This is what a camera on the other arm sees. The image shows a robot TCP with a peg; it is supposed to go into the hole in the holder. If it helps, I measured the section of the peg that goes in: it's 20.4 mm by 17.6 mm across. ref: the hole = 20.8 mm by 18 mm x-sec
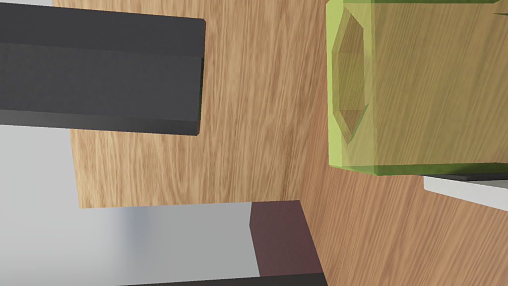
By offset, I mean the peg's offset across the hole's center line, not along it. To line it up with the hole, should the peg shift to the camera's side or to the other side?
the camera's side
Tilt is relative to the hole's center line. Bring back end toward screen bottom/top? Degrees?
Toward screen bottom, 4.5°
